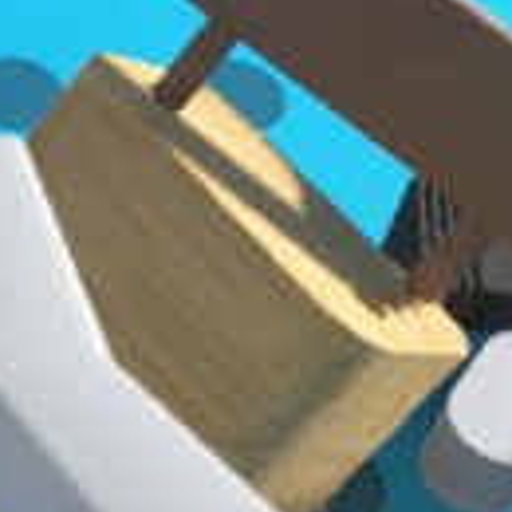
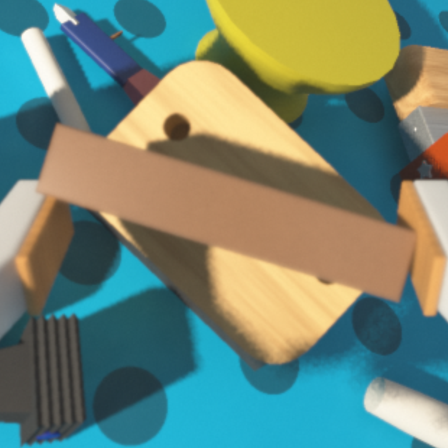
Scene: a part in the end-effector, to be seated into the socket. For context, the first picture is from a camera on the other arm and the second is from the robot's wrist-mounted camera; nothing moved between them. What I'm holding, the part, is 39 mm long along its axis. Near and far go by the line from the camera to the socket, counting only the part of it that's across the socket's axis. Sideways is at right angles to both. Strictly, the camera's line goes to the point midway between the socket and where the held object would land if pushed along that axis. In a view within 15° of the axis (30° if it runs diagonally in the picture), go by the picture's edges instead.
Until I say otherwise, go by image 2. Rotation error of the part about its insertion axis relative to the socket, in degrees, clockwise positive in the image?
-27

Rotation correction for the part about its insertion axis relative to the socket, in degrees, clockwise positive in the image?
+27

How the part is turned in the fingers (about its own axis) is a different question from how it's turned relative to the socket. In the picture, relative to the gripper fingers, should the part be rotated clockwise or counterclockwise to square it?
It should be rotated counterclockwise.

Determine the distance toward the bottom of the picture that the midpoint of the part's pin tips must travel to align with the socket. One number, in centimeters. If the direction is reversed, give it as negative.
-0.35

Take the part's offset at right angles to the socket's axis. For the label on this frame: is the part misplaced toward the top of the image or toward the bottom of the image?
Bottom

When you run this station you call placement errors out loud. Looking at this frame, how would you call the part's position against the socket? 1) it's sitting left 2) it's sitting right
1

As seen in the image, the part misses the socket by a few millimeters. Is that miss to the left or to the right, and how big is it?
To the left, 5.0 mm
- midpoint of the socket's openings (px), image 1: [261, 194]
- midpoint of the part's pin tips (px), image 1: [289, 197]
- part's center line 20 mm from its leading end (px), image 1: [375, 97]
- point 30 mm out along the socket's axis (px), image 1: [393, 41]
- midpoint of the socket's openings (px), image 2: [252, 198]
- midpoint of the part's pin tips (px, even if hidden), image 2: [230, 213]
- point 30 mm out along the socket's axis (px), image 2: [254, 192]
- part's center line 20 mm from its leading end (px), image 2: [229, 213]
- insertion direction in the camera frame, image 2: [0.00, 0.05, 1.00]
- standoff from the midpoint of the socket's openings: 0.11 cm
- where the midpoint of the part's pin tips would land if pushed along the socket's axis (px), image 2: [230, 213]
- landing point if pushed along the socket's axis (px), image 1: [285, 202]
